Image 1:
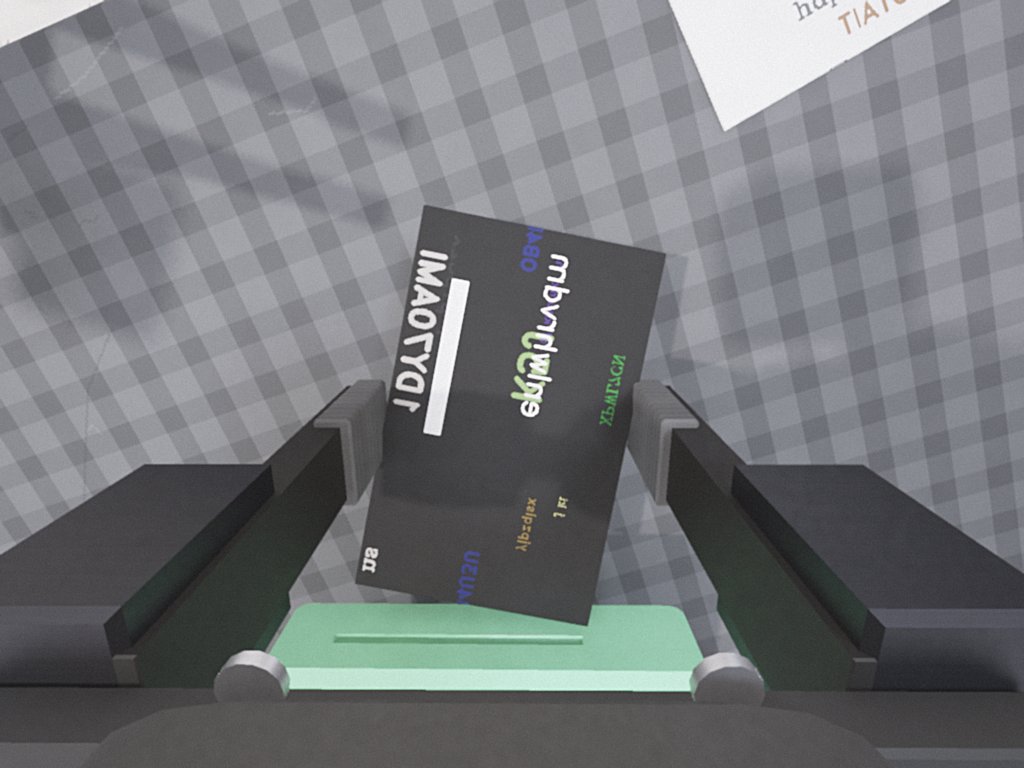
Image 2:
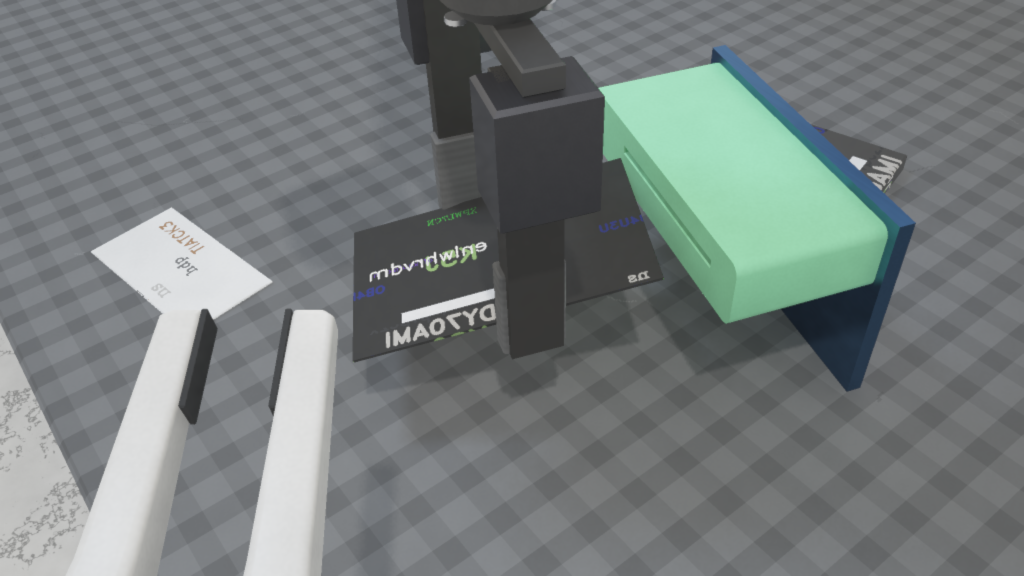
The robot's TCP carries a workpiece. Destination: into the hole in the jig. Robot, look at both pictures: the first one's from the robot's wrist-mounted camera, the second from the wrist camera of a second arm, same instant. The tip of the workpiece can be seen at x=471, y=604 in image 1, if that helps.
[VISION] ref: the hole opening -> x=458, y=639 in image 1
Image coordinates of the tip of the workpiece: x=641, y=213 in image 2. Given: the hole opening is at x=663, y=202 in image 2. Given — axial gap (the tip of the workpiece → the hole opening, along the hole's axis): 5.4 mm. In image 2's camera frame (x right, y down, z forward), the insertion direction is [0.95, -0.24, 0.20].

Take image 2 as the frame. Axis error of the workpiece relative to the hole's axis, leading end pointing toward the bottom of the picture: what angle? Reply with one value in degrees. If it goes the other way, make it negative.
-2
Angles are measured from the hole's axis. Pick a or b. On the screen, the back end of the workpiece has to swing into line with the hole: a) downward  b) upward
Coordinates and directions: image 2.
b
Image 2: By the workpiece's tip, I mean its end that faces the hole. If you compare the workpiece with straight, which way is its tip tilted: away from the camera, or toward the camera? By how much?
Toward the camera, 16 degrees
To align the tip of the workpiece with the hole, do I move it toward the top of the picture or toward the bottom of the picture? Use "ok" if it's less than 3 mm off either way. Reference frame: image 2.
ok
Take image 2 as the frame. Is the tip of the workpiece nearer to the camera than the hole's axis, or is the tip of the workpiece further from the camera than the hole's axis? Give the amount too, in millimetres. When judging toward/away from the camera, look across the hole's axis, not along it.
further, 5.2 mm
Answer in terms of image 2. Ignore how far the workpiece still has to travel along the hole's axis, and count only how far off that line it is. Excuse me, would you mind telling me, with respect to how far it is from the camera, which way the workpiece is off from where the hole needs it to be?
Too far from the camera
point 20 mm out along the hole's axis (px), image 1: x=455, y=560
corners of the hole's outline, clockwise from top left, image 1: x=337, y=635, x=580, y=637, x=581, y=643, x=334, y=641
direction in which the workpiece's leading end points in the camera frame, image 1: [-0.19, 0.98, 0.06]
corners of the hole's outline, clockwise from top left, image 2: x=625, y=147, x=709, y=259, x=708, y=265, x=624, y=153
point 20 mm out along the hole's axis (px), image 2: x=596, y=218
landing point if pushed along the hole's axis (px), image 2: x=658, y=209
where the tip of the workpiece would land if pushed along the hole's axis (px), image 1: x=472, y=624
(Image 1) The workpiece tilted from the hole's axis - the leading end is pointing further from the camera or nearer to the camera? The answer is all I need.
nearer
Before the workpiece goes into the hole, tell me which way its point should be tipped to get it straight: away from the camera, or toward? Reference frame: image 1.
Away
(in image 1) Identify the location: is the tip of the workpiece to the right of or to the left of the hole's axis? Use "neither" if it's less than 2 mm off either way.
right
